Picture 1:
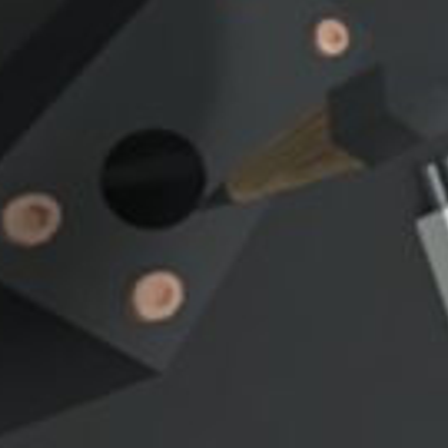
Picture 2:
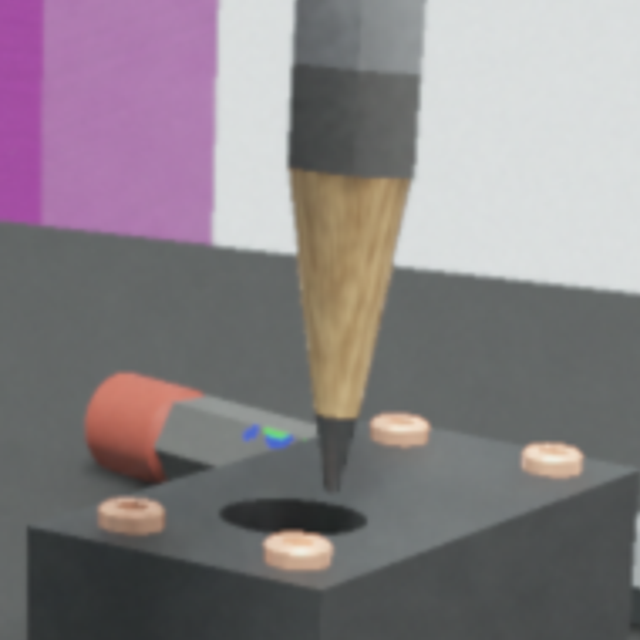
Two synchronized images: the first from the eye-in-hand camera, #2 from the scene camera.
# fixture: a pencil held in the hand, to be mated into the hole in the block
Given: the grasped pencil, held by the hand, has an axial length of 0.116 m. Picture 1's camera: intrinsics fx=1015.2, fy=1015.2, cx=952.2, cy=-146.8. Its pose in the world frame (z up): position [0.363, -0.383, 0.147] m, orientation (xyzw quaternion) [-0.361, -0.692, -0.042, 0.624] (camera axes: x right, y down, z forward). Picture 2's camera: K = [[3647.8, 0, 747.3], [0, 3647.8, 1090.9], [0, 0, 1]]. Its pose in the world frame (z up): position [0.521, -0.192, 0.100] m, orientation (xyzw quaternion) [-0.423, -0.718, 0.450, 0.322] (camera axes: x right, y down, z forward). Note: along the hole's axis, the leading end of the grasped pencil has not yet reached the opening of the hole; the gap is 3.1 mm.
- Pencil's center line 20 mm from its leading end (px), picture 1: (339, 134)
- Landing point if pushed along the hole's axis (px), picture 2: (330, 532)

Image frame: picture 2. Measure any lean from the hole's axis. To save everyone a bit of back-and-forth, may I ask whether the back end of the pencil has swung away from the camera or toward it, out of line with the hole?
Away

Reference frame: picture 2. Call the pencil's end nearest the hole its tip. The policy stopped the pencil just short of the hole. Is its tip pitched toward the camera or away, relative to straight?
Its tip is pitched toward the camera.
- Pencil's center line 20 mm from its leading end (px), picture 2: (347, 223)
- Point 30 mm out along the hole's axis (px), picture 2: (307, 119)

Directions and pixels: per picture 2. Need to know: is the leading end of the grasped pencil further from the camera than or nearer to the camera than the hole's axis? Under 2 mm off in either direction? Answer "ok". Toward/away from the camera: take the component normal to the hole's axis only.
Nearer

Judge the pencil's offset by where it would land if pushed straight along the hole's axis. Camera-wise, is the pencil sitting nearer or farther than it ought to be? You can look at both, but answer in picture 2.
nearer
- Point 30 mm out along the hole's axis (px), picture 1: (362, 86)
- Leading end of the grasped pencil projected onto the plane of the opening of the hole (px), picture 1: (179, 216)
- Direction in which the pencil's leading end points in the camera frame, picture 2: [-0.09, 0.95, 0.31]
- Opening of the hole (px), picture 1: (155, 178)
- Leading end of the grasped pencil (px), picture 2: (332, 492)
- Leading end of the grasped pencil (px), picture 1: (199, 207)
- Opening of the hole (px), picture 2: (293, 517)
